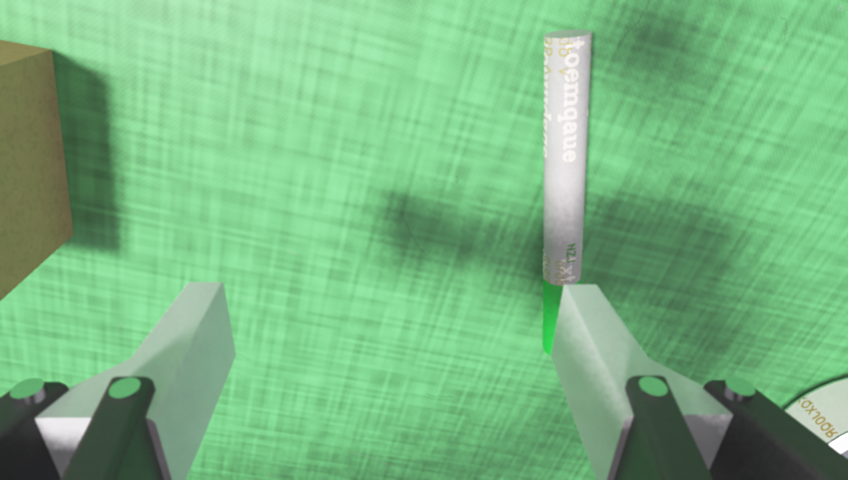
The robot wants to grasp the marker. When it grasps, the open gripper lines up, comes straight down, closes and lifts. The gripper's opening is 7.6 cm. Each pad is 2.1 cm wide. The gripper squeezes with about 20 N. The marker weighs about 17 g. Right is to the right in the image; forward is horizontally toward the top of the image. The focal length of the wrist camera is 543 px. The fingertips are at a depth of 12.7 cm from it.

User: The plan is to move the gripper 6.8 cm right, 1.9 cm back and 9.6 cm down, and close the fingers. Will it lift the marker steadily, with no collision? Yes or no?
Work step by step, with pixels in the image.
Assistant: Open fingertips: [471, 208] and [654, 211]
Their height above the table: 0.7 cm
Way in: clear.
The fingers overlap it by 0.9 cm from their tips.
Width at the pads: 1.8 cm
Once gripped, the pads press on it head-on.
Weight: about 17 g
Center of mass: [563, 214], 0.2 cm horizontally from the middle of where it's gripped
The pads can hold that.
Answer: Yes

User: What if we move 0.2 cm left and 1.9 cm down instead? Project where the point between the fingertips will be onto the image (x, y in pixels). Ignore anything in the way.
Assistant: [389, 276]

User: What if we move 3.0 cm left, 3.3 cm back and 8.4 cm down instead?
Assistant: [324, 260]
